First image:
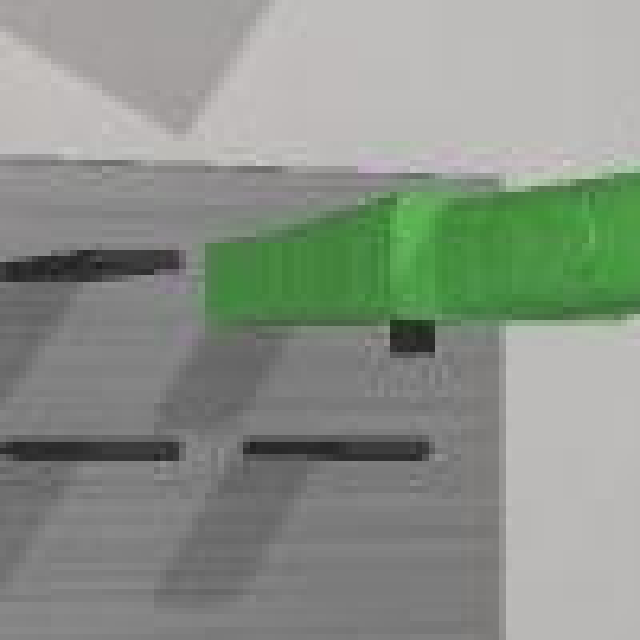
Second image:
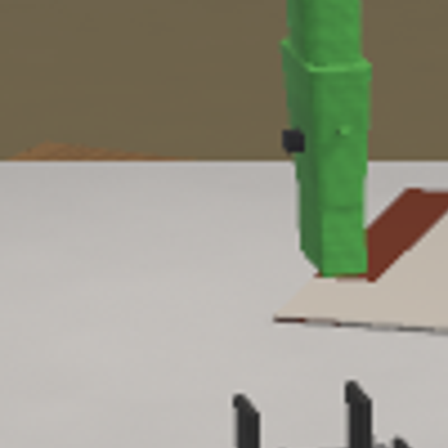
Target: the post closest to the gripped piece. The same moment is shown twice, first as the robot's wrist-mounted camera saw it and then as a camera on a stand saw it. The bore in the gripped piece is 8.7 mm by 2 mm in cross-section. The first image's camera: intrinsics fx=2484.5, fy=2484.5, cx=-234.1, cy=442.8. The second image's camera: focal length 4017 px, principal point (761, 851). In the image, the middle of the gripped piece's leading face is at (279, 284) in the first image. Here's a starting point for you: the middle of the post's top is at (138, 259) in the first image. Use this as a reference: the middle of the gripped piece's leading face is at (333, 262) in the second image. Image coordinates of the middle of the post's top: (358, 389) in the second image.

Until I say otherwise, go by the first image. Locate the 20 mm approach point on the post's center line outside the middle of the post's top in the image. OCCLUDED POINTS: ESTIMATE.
(275, 241)
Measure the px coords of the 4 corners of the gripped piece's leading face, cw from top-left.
(203, 241), (353, 246), (353, 327), (203, 324)
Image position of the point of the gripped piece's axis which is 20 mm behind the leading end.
(446, 266)
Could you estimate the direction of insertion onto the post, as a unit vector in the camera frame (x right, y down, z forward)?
[-0.35, 0.00, 0.94]
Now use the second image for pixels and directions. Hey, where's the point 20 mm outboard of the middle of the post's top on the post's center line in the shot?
(352, 242)
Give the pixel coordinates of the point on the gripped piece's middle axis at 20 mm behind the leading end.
(327, 110)
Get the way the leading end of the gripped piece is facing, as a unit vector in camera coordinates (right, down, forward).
[-0.01, 0.90, 0.43]
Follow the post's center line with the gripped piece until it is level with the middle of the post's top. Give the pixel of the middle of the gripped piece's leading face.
(339, 395)
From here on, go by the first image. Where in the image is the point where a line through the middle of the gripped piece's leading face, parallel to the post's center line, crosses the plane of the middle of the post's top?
(156, 297)
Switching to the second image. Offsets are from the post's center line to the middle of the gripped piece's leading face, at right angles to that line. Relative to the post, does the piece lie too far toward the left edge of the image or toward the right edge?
It lies too far toward the left edge.
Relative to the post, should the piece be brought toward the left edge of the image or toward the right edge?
It should be brought toward the right edge.
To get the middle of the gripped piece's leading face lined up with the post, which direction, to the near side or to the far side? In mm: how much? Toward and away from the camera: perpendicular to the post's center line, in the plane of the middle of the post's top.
2.2 mm to the far side
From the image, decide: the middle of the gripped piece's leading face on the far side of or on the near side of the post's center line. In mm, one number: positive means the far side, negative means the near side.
-2.2
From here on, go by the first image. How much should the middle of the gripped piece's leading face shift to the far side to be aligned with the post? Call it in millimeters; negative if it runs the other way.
-1.2
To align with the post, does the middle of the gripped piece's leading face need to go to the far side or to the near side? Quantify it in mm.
1.2 mm to the near side
